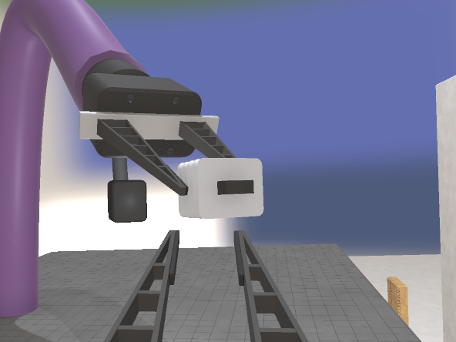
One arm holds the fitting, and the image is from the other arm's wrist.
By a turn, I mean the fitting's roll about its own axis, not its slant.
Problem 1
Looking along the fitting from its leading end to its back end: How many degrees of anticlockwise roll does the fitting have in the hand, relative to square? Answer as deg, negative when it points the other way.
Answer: -1
